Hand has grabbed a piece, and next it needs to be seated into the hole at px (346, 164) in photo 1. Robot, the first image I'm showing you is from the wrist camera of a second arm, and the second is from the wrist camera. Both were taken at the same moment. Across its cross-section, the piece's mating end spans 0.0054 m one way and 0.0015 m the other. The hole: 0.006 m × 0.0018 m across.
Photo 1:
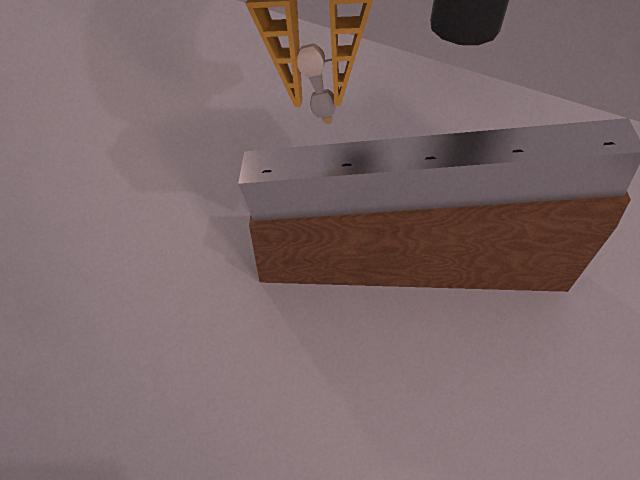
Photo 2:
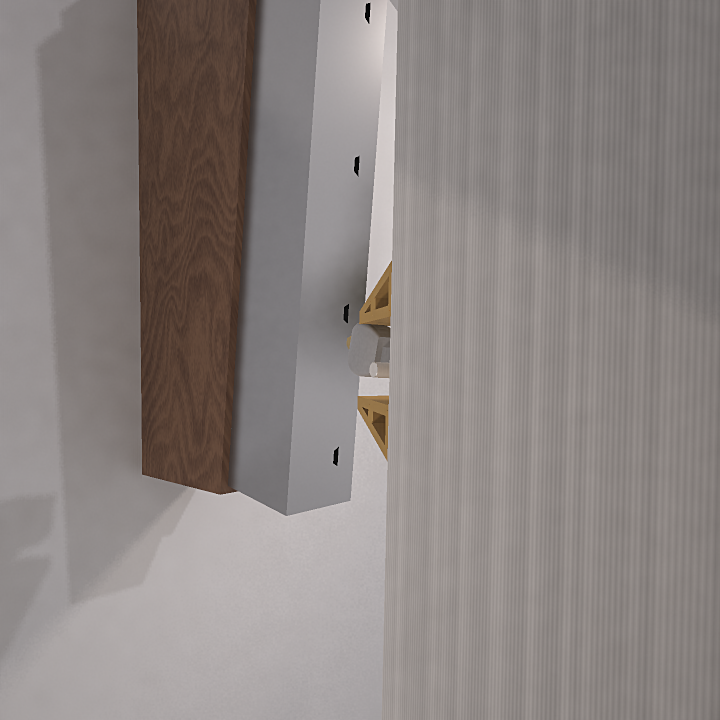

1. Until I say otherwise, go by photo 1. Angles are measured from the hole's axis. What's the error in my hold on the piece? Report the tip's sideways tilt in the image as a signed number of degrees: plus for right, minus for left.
6°

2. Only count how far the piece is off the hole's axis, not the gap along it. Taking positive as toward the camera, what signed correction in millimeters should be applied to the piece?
+14.7 mm

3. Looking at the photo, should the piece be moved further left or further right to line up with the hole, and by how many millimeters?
Further right, 5.6 mm

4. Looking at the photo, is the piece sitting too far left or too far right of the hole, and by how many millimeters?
Too far left, 5.6 mm

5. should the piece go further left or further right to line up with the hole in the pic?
further right

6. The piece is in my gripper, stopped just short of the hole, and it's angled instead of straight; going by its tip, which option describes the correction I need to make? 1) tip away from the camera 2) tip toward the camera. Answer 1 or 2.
1

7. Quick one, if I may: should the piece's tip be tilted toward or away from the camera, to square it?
Away
